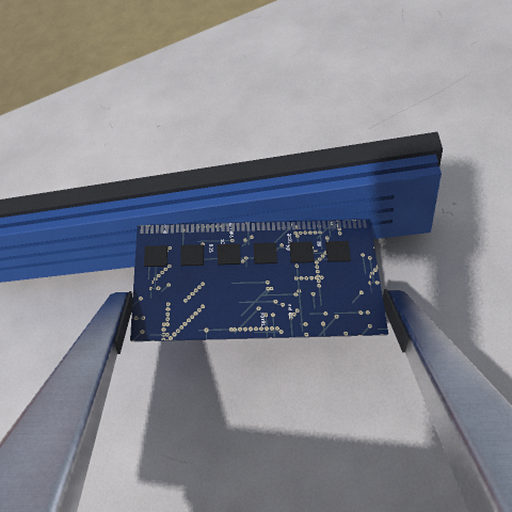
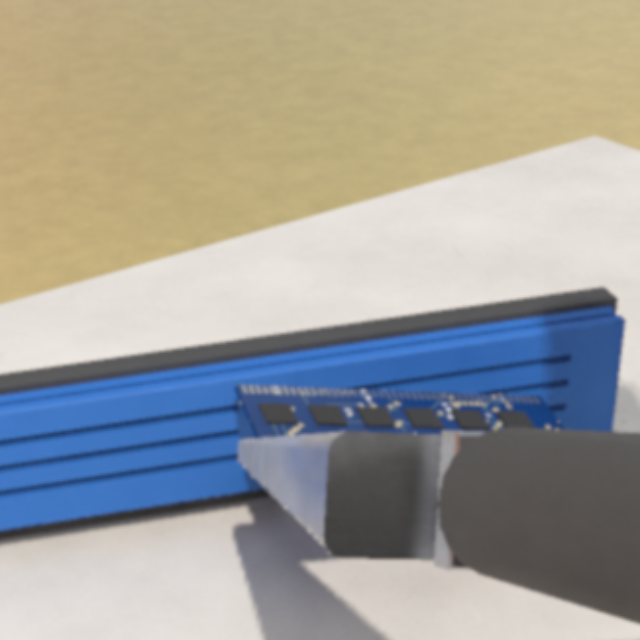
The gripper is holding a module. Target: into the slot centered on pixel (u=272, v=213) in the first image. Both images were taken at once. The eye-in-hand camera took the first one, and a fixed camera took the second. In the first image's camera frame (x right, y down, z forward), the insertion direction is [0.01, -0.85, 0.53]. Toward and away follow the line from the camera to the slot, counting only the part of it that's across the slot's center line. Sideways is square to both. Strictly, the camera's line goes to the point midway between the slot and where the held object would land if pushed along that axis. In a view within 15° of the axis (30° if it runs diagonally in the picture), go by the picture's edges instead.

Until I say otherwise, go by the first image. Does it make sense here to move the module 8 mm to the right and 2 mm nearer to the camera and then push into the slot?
No. Swing the module's tail end 7° nearer to the camera, pivoting on its leading end. Twist it 13° anticlockwise, as seen from its tail end. Then make that move, and push it straight in.
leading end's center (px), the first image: (253, 222)
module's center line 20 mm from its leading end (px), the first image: (255, 268)
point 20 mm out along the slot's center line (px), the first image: (274, 255)
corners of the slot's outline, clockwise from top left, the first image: (164, 225), (390, 195), (389, 199), (166, 228)
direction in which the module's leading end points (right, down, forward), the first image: [-0.02, -0.91, 0.42]
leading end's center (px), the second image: (391, 392)
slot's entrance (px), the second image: (414, 381)
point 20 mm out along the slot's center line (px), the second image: (440, 415)
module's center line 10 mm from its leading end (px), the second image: (403, 413)
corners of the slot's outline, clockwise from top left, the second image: (259, 401), (565, 355), (565, 362), (259, 408)
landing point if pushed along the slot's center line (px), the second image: (387, 387)
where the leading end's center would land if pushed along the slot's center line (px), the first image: (253, 216)
